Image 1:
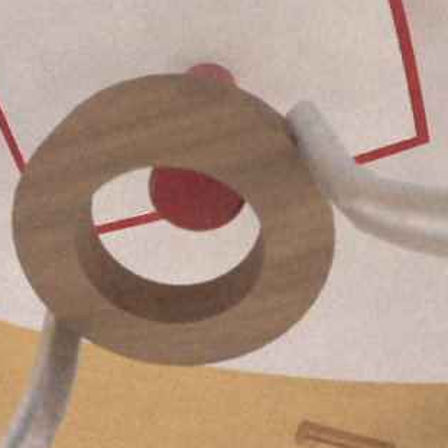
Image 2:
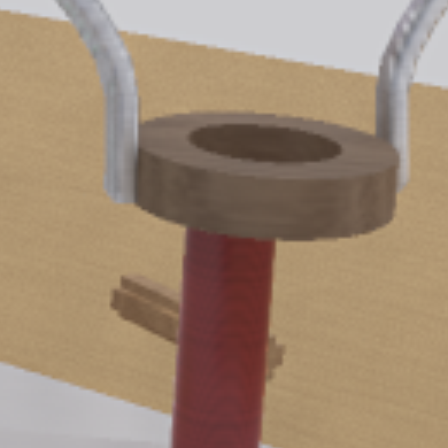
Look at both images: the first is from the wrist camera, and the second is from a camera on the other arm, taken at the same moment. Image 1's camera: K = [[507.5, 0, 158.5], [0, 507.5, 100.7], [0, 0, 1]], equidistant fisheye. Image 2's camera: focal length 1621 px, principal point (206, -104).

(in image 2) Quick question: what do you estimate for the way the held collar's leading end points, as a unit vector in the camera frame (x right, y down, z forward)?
[-0.07, 0.99, 0.09]

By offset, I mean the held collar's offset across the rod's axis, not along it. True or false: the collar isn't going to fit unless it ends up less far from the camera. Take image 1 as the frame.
True

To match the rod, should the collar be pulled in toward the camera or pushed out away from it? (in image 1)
Pulled in

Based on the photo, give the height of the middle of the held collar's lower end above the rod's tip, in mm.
0.3 mm

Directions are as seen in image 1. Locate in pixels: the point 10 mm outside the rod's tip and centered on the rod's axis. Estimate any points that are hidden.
(194, 224)

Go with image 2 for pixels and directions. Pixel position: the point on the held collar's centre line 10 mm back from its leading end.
(264, 145)

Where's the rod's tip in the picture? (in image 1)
(197, 192)

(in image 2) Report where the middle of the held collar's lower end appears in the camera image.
(260, 199)

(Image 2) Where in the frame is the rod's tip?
(233, 204)

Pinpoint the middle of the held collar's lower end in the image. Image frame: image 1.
(175, 217)

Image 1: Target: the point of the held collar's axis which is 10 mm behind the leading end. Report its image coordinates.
(169, 251)

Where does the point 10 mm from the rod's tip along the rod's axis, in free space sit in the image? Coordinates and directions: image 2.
(237, 148)

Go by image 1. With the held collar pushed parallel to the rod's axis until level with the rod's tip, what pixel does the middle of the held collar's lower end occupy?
(175, 216)

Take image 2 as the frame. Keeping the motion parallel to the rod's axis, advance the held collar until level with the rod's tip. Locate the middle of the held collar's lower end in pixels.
(260, 201)
